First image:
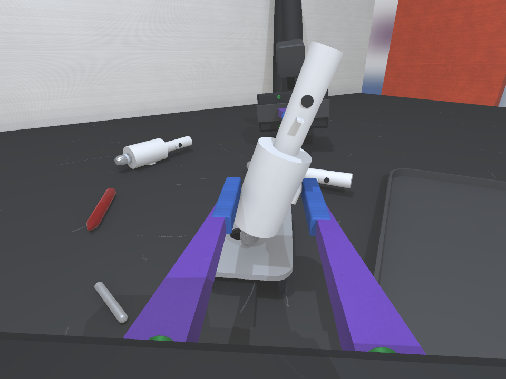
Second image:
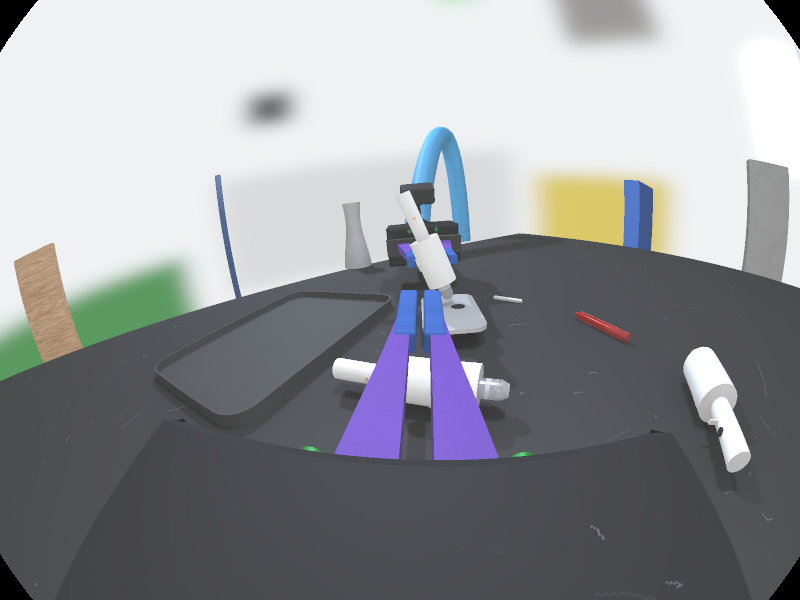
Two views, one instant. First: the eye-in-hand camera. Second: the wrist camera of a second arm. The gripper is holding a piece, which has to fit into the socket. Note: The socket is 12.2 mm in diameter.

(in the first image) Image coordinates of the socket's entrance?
[239, 233]

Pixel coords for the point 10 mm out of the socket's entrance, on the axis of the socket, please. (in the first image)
[239, 220]

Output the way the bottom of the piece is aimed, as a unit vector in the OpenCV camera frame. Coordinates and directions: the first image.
[-0.31, 0.83, 0.46]

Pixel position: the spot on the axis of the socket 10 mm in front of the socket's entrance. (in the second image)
[457, 296]

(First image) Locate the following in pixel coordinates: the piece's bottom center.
[246, 242]

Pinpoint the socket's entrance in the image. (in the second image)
[458, 306]

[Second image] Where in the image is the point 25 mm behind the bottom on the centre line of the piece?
[439, 274]

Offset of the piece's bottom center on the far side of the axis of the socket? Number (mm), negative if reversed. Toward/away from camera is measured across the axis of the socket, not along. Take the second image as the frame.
13.6

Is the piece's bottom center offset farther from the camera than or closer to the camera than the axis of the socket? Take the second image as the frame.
Farther

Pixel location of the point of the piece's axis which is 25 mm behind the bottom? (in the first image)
[260, 209]

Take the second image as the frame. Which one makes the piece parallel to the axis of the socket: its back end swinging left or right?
Right

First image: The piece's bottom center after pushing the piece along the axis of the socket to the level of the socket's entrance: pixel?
[247, 248]

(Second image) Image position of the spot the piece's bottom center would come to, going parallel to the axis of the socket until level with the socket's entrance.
[449, 301]

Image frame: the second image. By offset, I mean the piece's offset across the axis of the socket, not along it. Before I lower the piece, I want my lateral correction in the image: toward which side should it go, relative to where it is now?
The right.

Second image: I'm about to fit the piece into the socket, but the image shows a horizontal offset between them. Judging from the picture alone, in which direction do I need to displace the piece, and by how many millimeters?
Right, 8.4 mm.

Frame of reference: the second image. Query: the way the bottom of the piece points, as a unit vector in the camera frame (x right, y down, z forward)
[0.42, 0.87, 0.27]

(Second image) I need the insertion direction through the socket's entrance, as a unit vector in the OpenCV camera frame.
[0.09, 0.94, 0.33]

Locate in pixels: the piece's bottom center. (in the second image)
[448, 297]

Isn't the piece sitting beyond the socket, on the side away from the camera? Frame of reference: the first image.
No

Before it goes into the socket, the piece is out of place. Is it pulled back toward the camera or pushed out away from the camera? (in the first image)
Pulled back
